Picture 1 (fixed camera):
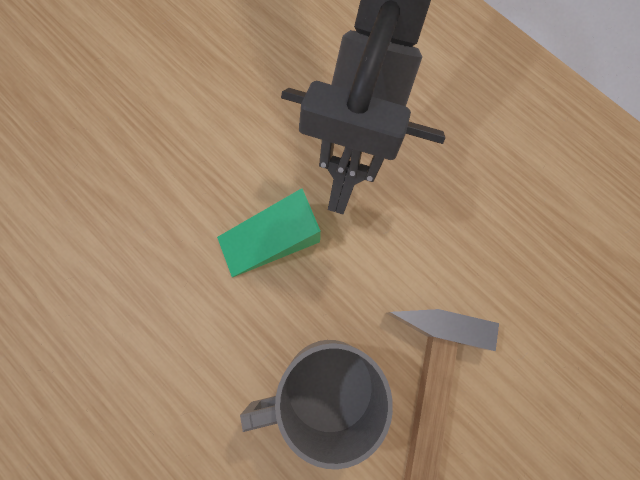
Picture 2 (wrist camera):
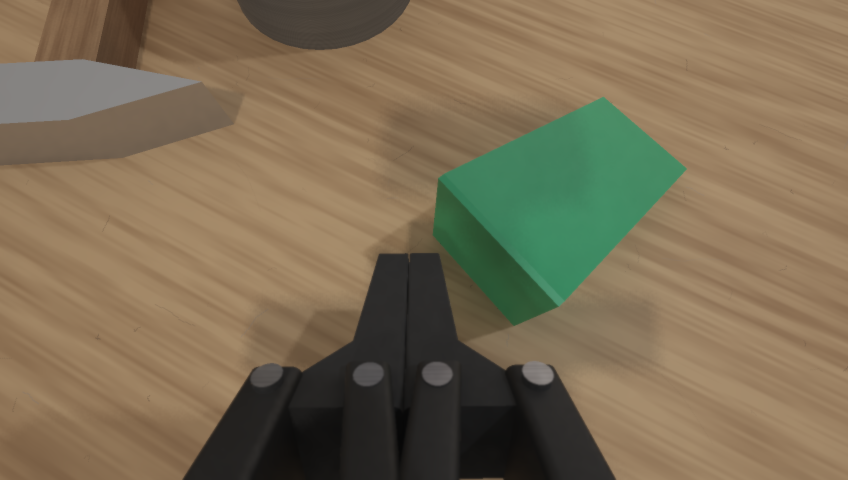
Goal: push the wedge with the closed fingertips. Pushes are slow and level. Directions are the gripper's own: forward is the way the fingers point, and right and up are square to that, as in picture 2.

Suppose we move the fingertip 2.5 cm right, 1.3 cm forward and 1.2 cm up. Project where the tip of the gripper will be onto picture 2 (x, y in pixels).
(501, 218)

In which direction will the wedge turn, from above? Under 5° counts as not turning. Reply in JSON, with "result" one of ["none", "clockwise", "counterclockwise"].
{"result": "none"}

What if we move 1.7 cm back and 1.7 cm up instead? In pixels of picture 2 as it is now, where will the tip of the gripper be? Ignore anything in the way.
(406, 264)

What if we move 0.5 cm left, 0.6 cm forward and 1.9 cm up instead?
(387, 205)

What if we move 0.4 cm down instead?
(409, 296)

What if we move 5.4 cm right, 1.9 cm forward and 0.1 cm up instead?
(591, 241)

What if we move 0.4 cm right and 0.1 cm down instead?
(424, 287)

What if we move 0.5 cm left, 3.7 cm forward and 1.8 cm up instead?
(394, 170)

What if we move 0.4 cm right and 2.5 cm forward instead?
(423, 237)
